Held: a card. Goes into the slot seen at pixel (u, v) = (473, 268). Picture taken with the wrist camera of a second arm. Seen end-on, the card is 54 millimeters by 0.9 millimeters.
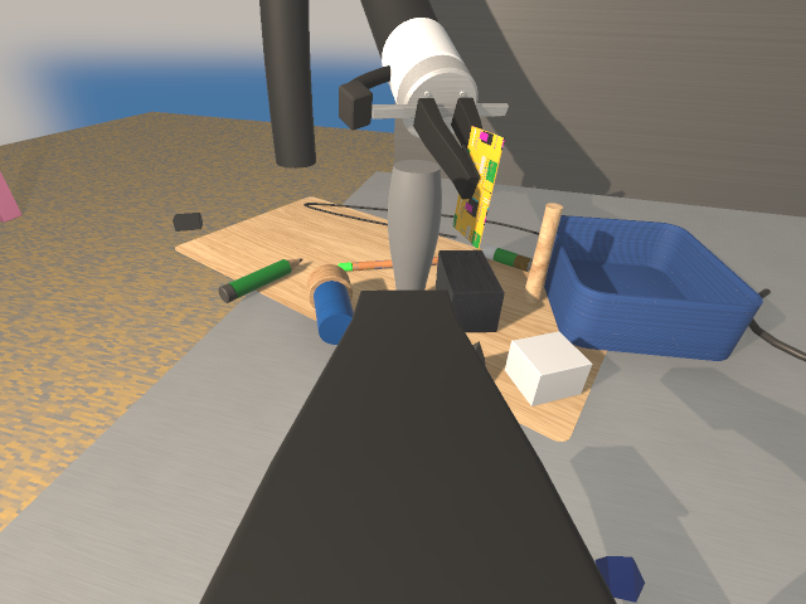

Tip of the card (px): (464, 237)
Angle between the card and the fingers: 63 degrees
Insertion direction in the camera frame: [-0.03, 0.84, 0.55]
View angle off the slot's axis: 61 degrees
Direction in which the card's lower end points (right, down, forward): [-0.12, 0.87, 0.48]
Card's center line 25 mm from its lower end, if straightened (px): (468, 209)
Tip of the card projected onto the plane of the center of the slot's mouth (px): (462, 252)

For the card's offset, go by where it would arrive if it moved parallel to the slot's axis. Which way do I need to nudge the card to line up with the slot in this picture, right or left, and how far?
Right, 10.3 mm

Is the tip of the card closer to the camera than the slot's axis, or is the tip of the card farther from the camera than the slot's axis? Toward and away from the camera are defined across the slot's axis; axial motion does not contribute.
Farther

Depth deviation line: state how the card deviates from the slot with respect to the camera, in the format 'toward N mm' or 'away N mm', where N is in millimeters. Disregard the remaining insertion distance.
away 25.9 mm

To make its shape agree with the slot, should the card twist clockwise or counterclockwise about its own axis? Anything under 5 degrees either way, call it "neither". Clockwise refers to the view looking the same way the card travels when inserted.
Clockwise

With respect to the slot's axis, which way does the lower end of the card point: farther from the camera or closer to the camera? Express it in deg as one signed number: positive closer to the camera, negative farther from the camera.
+6

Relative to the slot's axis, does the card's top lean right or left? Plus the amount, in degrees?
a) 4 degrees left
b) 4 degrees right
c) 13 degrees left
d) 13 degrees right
b
